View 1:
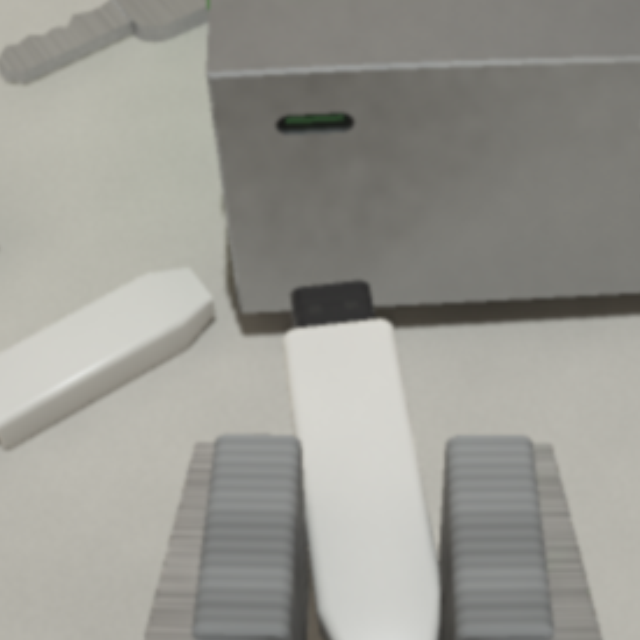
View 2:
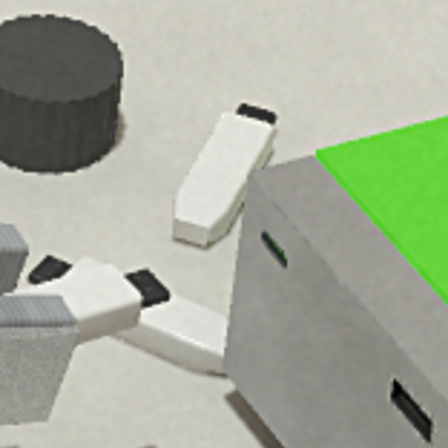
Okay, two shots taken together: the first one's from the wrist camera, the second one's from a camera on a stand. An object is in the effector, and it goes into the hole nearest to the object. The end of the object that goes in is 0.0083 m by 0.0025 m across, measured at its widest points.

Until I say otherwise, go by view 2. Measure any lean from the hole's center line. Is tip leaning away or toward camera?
away
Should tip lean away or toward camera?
toward
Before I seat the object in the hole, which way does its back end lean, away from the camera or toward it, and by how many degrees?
Toward the camera, by 5 degrees.
